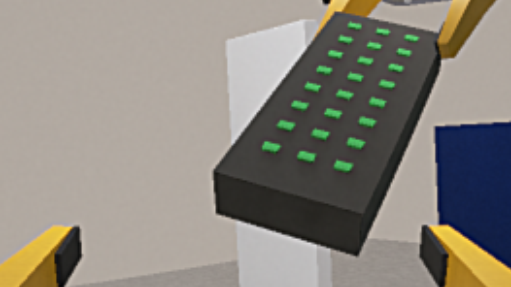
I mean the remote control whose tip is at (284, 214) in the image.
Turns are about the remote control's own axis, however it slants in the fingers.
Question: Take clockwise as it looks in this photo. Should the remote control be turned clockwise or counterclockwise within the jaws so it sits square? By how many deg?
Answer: Counterclockwise, 20 degrees

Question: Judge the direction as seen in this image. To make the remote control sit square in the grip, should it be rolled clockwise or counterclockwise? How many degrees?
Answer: Counterclockwise, 20 degrees

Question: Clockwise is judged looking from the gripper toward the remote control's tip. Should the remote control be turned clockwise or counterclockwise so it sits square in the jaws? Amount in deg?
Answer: Clockwise, 20 degrees

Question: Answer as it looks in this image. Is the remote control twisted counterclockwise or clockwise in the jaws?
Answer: Clockwise
